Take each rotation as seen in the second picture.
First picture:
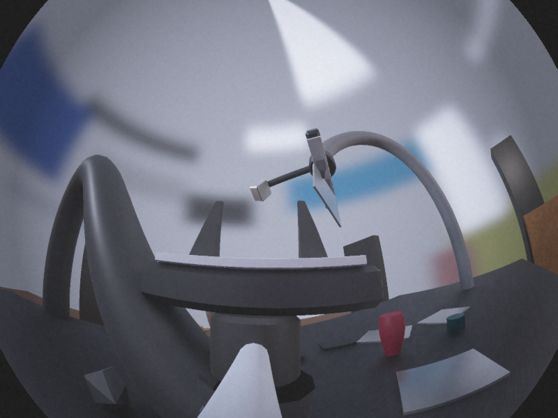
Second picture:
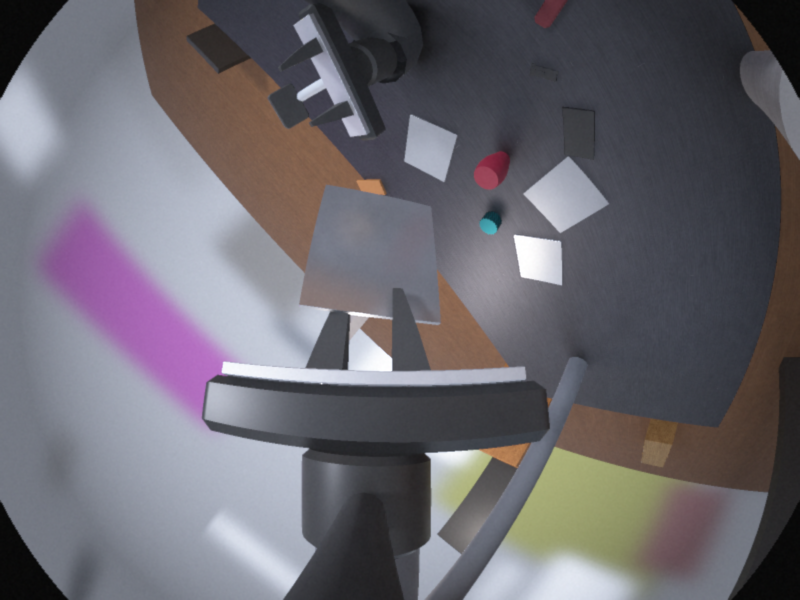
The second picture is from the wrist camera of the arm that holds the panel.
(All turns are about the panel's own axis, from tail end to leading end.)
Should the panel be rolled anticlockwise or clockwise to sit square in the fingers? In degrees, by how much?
anticlockwise, 17°
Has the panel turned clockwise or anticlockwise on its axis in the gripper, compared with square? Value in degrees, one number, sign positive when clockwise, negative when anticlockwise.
+17
